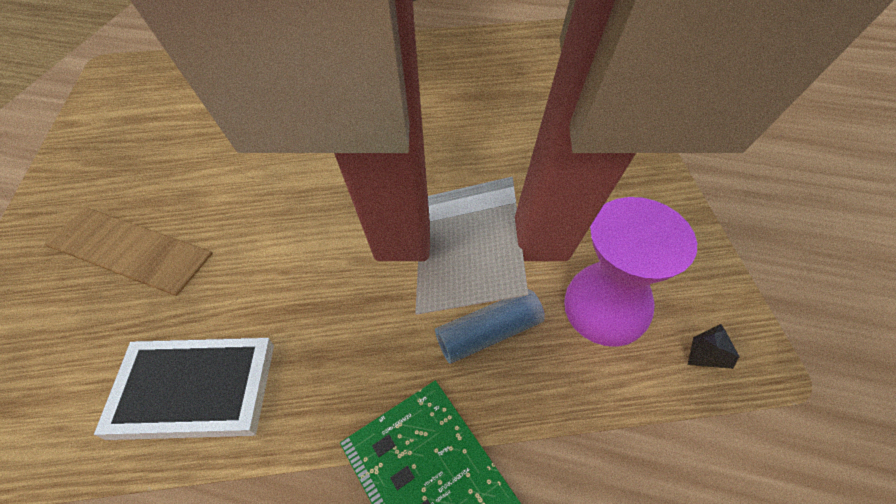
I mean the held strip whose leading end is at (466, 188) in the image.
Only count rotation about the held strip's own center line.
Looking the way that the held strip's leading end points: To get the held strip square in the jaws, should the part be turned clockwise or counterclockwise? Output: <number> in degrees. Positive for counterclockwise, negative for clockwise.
-17
